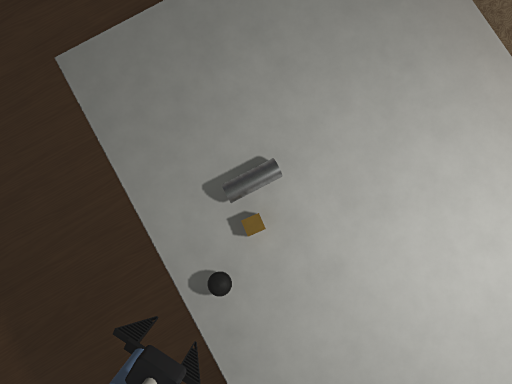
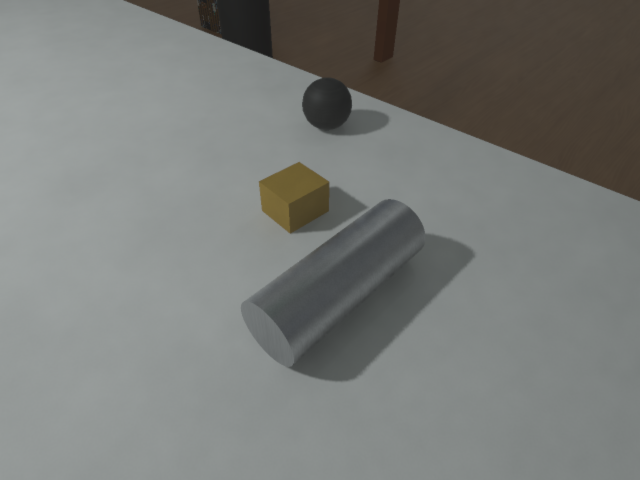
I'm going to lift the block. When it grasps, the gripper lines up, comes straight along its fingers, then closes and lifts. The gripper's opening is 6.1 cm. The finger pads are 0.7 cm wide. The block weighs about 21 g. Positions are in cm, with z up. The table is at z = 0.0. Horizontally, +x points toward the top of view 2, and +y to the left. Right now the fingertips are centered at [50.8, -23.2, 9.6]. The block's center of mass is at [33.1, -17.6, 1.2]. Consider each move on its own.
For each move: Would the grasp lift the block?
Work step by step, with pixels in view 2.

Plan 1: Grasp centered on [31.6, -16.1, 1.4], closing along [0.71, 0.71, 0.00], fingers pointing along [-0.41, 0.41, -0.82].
Open fingertips: [238, 187] and [303, 233]
Their height above the table: 1.4 cm
Way in: clear.
The fingers overlap it by 1.4 cm from their tips.
Width at the pads: 2.9 cm
Once gripped, the pads press on it head-on.
Weight: about 21 g
Center of mass: [294, 196]
The pads can hold that.
Answer: Yes.

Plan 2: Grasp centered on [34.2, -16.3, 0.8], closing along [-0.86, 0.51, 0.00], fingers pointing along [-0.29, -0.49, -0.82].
Open fingertips: [248, 216] and [301, 167]
Their height above the table: 0.8 cm
Way in: clear.
The fingers overlap it by 0.8 cm from their tips.
They meet a corner or a slope.
That's too steep for friction to hold.
Answer: No.

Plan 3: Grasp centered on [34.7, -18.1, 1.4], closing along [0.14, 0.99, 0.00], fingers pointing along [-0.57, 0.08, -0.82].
Open fingertips: [258, 175] and [349, 184]
Their height above the table: 1.4 cm
Way in: clear.
The fingers overlap it by 1.2 cm from their tips.
They meet a corner or a slope.
That's too steep for friction to hold.
Answer: No.

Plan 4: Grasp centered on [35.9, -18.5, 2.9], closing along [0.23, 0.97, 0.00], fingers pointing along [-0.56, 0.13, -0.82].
Open fingertips: [265, 143] and [355, 155]
Their height above the table: 2.9 cm
Way in: clear.
Between the pads: nothing. They close 0.9 cm short of it.
Answer: No.

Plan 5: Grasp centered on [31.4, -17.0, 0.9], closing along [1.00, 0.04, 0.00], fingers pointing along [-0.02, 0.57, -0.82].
Open fingertips: [285, 187] and [283, 253]
Their height above the table: 0.9 cm
Way in: a finger hits the block at [305, 169].
Answer: No.

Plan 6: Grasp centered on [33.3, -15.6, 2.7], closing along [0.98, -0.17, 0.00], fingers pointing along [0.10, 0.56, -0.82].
Open fingertips: [247, 206] and [274, 149]
Their height above the table: 2.7 cm
Way in: clear.
Between the pads: nothing. They close 0.2 cm short of it.
Answer: No.
